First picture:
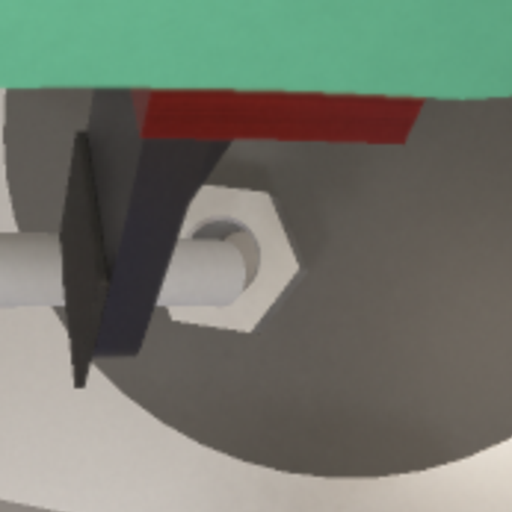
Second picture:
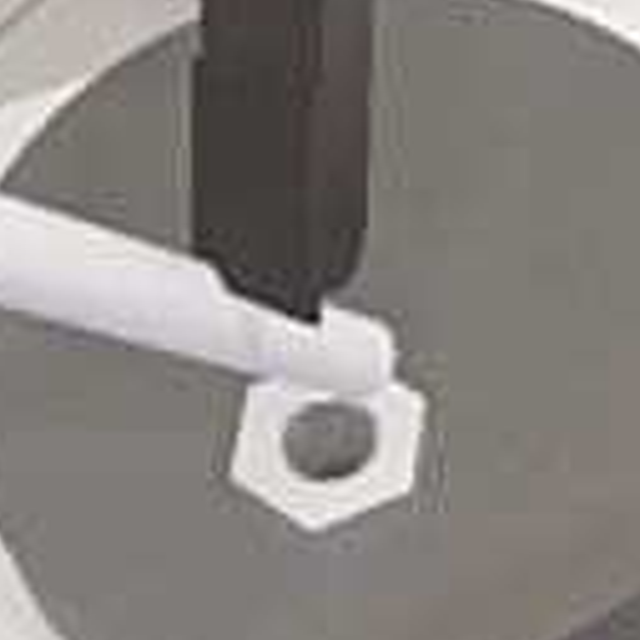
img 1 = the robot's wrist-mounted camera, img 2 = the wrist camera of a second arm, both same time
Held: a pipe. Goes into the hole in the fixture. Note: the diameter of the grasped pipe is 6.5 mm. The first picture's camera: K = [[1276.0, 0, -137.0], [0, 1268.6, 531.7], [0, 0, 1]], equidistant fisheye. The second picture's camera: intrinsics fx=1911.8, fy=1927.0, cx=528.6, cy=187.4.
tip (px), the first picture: [222, 273]
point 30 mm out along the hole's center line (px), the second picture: [282, 227]
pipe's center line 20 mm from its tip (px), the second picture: [201, 311]
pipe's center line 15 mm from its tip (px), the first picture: [101, 270]

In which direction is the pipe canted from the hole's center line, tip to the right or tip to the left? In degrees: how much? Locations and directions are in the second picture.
right, 31.3°

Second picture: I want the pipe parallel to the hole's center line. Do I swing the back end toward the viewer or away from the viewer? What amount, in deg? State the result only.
away, 13.8°

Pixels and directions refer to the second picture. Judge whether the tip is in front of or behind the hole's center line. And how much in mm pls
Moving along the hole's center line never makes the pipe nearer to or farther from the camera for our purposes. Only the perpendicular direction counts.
in front, 1.3 mm
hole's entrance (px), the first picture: [220, 256]
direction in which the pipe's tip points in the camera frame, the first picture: [0.89, -0.10, 0.45]
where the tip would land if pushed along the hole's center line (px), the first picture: [248, 279]

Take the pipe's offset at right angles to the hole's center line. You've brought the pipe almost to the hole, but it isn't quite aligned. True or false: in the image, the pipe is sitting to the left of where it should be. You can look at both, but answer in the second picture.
False
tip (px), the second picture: [360, 359]
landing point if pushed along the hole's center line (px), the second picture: [374, 441]
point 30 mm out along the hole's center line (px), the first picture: [142, 235]
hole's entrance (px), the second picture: [328, 437]
